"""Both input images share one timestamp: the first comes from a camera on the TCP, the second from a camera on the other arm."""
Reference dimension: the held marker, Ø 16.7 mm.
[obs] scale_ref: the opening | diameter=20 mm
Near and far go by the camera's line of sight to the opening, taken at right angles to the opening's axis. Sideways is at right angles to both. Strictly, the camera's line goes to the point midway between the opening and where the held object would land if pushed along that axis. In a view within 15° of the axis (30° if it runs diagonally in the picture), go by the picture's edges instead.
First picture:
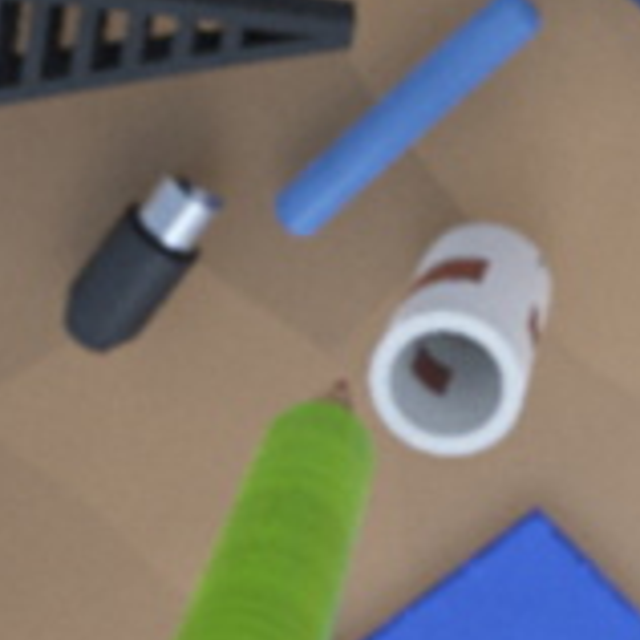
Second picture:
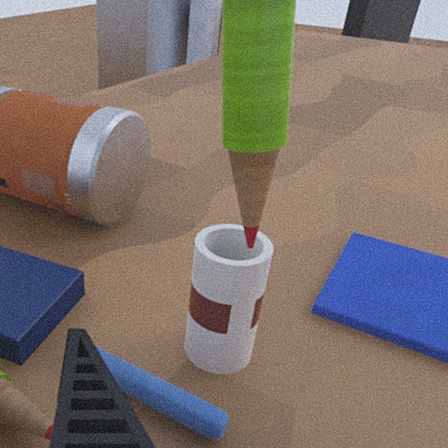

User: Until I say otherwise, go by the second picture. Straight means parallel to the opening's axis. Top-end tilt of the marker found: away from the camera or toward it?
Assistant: The top end is tilted 2.7° away from the camera.
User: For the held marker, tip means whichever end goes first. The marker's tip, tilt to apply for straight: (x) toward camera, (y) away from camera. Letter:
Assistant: y
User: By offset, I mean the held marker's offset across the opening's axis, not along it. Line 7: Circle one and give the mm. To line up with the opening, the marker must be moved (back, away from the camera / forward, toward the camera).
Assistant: Back, away from the camera, 15.2 mm
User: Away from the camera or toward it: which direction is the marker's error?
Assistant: Toward the camera.
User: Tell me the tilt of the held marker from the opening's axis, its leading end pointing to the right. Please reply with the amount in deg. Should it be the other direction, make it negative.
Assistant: 6.8
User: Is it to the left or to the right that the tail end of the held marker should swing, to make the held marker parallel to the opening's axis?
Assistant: right
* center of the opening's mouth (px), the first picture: (446, 384)
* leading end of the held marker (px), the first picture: (342, 385)
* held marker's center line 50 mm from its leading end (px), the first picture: (301, 501)
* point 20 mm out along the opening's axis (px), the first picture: (427, 433)
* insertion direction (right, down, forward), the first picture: [0.10, -0.43, 0.90]
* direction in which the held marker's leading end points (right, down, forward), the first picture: [0.00, -0.36, 0.93]
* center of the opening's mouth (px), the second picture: (233, 243)
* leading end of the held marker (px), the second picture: (250, 247)
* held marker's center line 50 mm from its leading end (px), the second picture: (256, 73)
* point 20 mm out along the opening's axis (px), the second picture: (241, 190)
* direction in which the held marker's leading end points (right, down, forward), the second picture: [0.11, 0.87, 0.49]
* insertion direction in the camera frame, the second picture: [0.01, 0.83, 0.56]
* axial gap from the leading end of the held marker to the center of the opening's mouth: 9.2 mm
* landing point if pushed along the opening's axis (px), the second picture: (246, 271)
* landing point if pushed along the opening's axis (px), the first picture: (353, 364)
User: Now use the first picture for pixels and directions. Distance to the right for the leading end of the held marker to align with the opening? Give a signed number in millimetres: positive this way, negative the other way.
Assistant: 15.6
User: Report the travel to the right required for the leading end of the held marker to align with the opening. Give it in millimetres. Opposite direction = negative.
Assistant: 15.6
